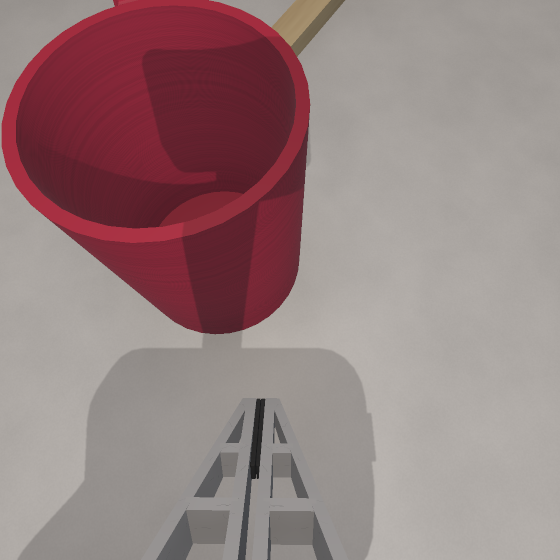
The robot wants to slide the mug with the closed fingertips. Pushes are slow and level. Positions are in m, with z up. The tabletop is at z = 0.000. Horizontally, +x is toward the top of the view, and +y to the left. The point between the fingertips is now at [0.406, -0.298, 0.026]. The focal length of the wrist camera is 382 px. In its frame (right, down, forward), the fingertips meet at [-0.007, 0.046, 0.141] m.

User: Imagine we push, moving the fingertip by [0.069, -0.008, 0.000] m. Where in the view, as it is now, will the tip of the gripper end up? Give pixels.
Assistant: [283, 236]

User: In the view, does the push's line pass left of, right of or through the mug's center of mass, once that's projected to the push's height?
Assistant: Right of it

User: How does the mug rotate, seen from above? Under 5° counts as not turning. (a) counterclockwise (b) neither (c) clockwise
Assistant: a

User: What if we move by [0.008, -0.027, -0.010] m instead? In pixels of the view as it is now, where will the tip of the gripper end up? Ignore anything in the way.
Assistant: [331, 385]

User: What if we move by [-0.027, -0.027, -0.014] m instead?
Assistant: [332, 481]

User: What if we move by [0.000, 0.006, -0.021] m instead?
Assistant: [250, 406]

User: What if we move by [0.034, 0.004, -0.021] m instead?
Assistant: [255, 326]
